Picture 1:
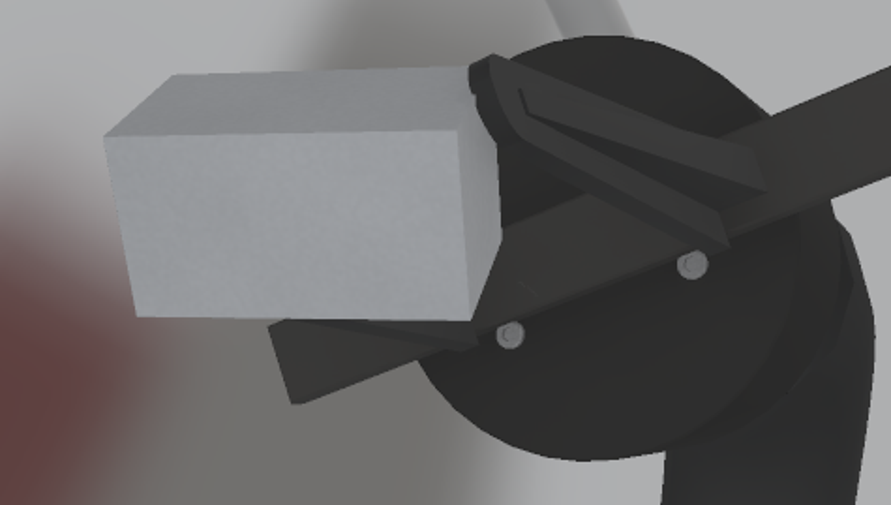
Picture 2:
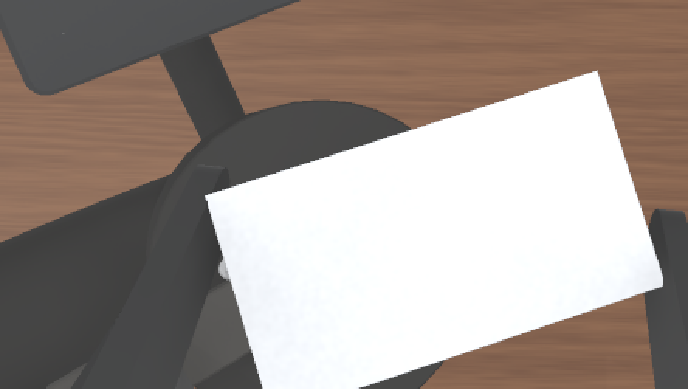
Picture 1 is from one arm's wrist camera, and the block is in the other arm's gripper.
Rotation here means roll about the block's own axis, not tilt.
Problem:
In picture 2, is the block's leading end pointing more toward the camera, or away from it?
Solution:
Away
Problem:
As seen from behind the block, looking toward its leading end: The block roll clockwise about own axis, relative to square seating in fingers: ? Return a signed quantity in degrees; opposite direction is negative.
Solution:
-23
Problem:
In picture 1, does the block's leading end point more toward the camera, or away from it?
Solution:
Toward
